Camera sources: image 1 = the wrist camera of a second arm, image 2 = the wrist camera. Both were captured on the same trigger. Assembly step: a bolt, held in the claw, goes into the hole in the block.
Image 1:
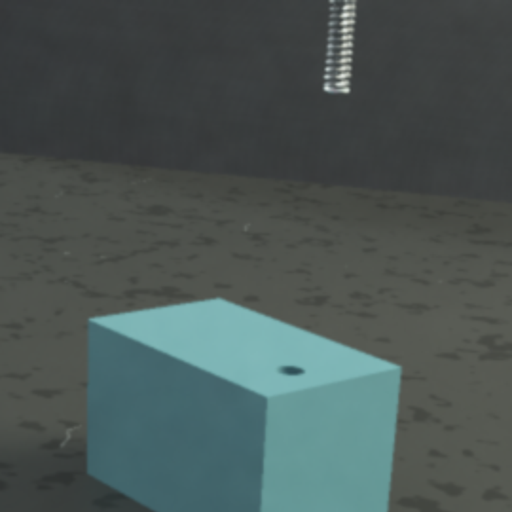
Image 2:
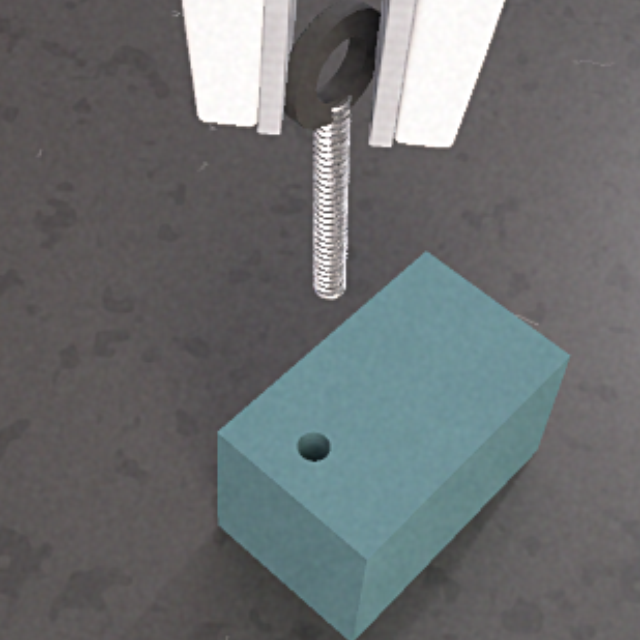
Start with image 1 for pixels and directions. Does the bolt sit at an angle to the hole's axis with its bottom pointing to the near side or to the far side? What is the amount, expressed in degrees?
far side, 3°
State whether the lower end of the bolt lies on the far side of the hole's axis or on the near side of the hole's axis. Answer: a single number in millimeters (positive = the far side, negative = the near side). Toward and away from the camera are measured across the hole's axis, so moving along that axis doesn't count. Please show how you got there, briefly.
Image 1: bottom at [336, 90], hole at [290, 370]
Image 2: bottom at [329, 287], hole at [313, 446]
Let g be the gap along the axis, d the offset away from image 1's camera, and s the offset to the right in image 1
s ≈ 4.3 mm
In image 1 it looks 43.3 mm out along the axis: 0.95 g + 0.3 d = 43.3
In image 2 it looks 0.0 mm across the axis (right is positive): 0.99 d + 0.15 s = 0.0
Solving: g = 45.8 mm, d = -0.7 mm
Answer: -0.7
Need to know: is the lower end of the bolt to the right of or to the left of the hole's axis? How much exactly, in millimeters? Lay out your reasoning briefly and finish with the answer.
Bottom at [336, 90], hole at [290, 370]
Gap along the axis ≈ 45.7 mm
Pushed straight in, it lands at [315, 373]
Its miss has a component of 25.9 px right
Scale that way ≈ 6.0 px/mm
Offset = 25.9 / 6.0 = 4.3 mm
Answer: right, 4.3 mm
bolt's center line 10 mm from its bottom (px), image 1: [341, 22]
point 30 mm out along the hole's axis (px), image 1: [301, 190]
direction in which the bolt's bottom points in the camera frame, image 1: [-0.08, 0.90, 0.43]
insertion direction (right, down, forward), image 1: [-0.08, 0.92, 0.38]
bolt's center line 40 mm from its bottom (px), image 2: [333, 48]
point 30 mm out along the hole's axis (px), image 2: [325, 332]
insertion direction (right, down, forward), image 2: [-0.06, 0.61, 0.79]
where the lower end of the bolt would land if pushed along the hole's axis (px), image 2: [311, 472]
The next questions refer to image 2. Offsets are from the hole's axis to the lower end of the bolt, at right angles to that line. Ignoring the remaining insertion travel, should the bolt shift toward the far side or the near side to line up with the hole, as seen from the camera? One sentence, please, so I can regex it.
It should shift toward the far side.
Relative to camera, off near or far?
Near
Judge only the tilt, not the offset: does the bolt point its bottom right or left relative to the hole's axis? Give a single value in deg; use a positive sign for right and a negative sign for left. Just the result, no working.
3
